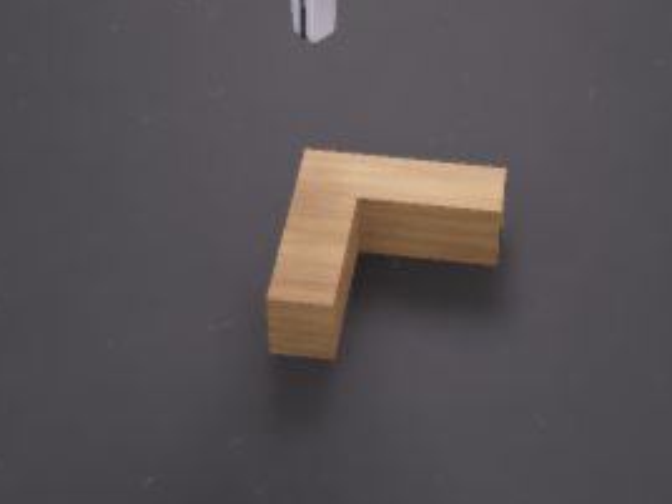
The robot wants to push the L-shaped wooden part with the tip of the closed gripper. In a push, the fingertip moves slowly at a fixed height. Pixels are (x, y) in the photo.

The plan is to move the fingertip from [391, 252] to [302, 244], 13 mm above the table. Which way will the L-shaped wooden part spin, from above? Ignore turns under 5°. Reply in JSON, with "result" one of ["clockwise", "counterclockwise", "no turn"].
{"result": "clockwise"}
